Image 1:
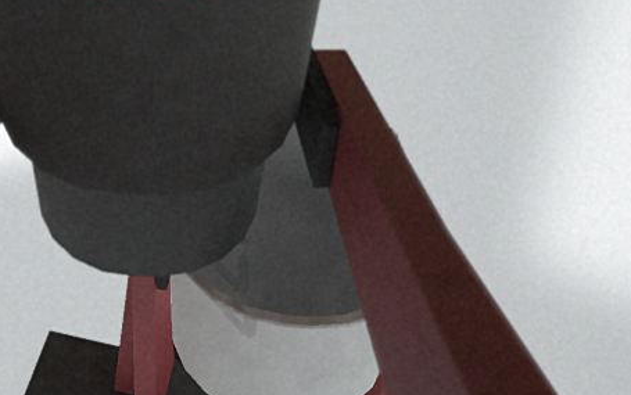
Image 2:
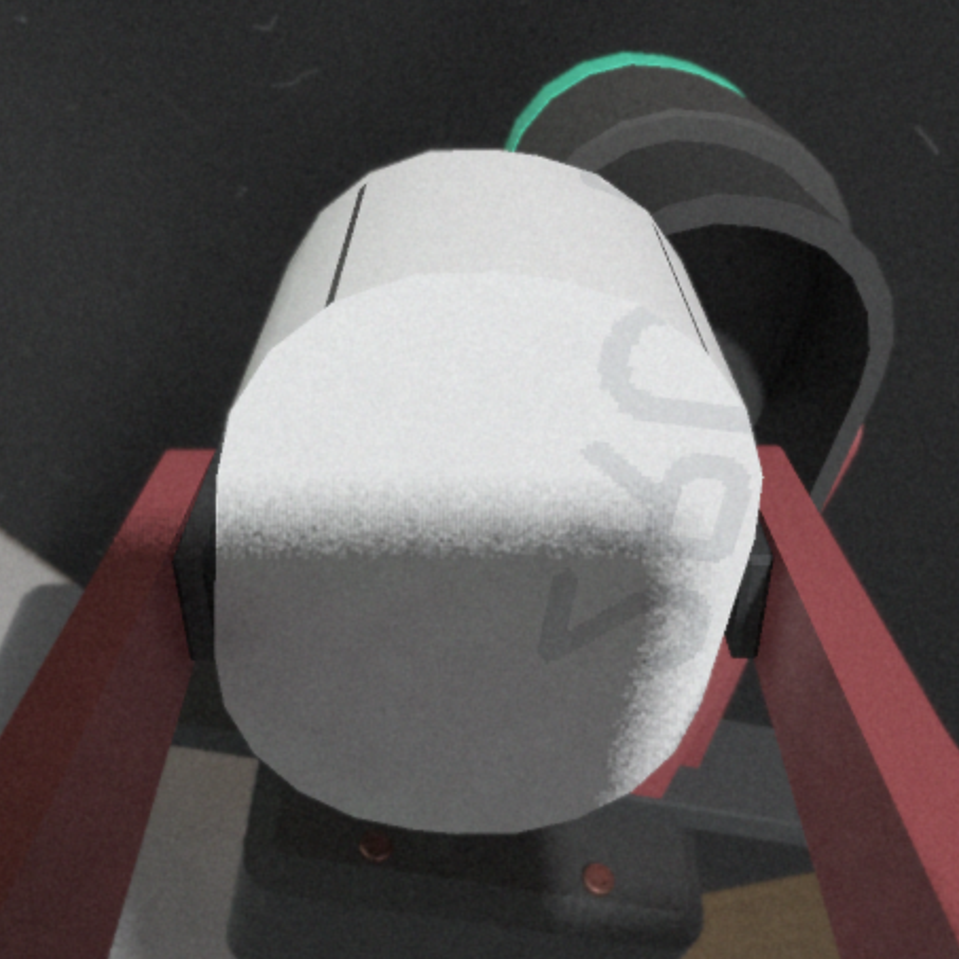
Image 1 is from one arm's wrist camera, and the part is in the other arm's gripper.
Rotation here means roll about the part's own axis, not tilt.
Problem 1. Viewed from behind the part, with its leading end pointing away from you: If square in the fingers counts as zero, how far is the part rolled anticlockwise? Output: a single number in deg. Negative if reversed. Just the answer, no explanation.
-8.2
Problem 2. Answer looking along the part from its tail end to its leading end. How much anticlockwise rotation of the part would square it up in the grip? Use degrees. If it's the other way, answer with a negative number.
+8.2
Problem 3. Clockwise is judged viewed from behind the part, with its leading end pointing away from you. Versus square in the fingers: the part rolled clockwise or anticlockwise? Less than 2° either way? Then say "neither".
Clockwise
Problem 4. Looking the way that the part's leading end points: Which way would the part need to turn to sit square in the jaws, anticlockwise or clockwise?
Anticlockwise
